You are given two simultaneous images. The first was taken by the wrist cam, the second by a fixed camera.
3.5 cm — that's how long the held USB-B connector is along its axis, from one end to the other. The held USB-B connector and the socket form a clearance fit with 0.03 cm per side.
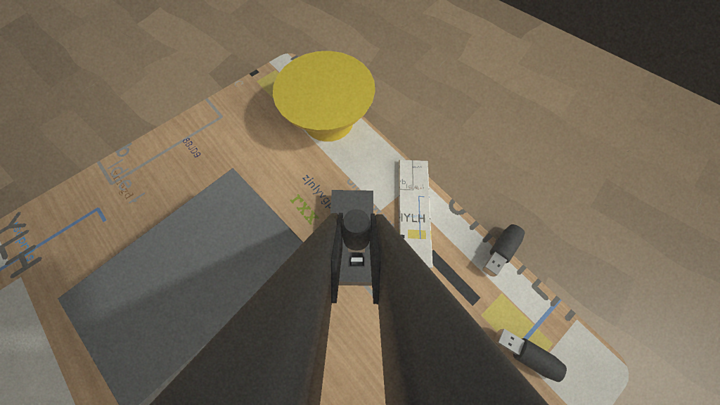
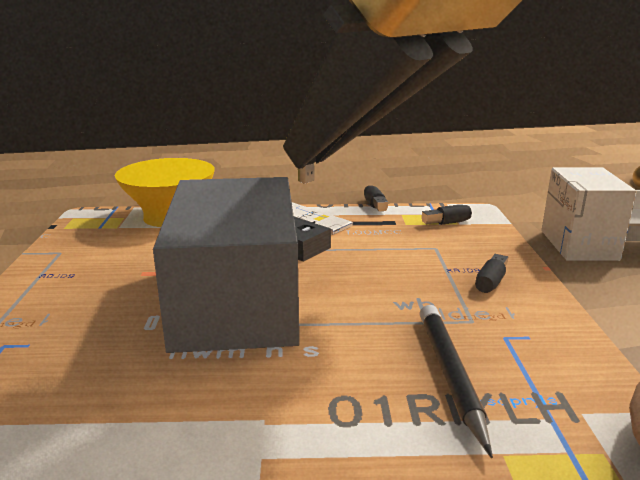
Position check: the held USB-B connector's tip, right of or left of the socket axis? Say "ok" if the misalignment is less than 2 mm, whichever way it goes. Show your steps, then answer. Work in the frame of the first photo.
Tip at [356, 245], socket at [356, 259]
Gap along the axis ≈ 30.7 mm
Pushed straight in, it lands at [357, 259]
Its miss has a component of 0.3 px right
Scale that way ≈ 1.72 px/mm
Offset = 0.3 / 1.72 = 0.2 mm
Answer: ok

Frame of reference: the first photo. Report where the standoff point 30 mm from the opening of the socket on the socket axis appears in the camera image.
[356, 245]

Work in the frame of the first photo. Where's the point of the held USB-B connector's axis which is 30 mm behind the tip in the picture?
[356, 224]

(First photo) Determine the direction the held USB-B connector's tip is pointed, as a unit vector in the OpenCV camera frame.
[0.00, 0.40, 0.92]

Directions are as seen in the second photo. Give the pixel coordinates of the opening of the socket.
[305, 227]

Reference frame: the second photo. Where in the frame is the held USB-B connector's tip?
[305, 181]

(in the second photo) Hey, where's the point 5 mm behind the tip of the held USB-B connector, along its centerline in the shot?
[305, 173]

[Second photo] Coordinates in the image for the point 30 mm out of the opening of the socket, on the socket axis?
[305, 182]

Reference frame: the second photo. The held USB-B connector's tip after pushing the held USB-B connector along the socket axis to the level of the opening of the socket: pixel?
[306, 227]
